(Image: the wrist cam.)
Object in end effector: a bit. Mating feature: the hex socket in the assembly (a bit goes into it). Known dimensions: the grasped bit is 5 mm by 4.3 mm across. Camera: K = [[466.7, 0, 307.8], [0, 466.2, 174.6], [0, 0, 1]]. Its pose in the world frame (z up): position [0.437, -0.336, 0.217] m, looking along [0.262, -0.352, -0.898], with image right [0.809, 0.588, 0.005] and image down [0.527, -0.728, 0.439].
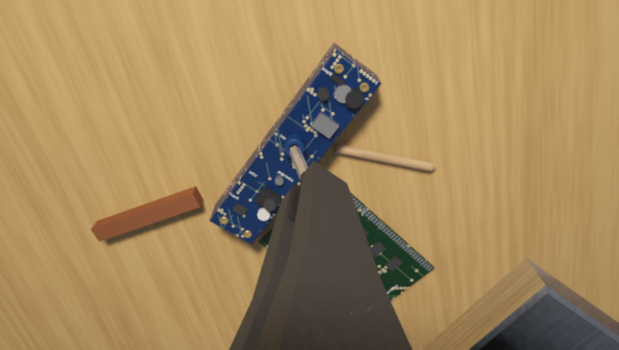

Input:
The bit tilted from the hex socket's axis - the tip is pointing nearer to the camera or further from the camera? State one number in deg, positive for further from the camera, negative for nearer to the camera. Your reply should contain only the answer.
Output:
-9

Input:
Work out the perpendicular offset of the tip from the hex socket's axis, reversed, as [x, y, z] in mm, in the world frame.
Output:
[0.0, 0.0, 0.0]

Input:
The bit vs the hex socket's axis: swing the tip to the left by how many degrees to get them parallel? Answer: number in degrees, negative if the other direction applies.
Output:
-15

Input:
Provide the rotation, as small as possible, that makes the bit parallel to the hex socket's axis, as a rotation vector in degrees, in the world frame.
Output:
[0, -17, 0]
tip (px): (294, 149)
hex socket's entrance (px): (294, 149)
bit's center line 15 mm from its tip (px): (302, 169)
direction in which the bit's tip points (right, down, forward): [-0.25, -0.58, 0.78]
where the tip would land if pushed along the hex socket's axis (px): (294, 149)
